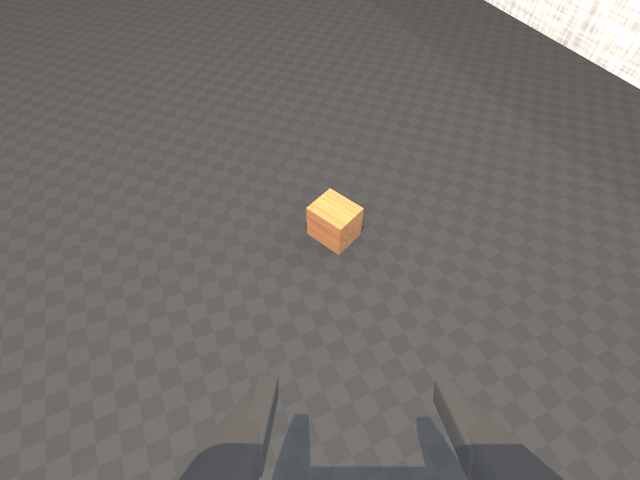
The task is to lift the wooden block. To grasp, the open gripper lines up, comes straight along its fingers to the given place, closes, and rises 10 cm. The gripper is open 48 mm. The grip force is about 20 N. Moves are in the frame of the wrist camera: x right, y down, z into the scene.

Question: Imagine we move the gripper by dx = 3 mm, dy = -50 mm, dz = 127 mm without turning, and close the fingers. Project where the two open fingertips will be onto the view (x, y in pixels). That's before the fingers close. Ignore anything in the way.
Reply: (303, 233) and (379, 234)

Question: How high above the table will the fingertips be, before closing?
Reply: 14 mm

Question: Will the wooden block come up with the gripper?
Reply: No.

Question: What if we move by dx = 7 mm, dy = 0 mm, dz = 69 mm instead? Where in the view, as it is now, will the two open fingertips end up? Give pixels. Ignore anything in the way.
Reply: (307, 333) and (405, 335)

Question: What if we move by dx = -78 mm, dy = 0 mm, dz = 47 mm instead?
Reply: (109, 346) and (219, 348)
